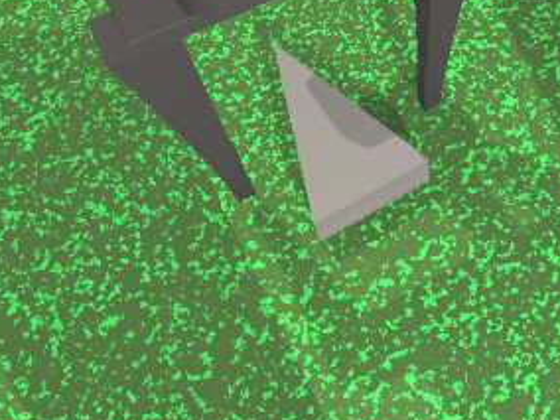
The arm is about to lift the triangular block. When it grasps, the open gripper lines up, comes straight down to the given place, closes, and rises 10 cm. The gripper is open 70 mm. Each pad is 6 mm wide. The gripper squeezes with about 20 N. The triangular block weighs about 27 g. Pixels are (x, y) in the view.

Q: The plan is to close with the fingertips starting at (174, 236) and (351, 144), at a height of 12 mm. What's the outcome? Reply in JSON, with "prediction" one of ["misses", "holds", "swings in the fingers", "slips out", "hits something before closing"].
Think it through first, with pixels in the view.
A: Way in: a finger hits the triangular block at (348, 133).
Answer: {"prediction": "hits something before closing"}
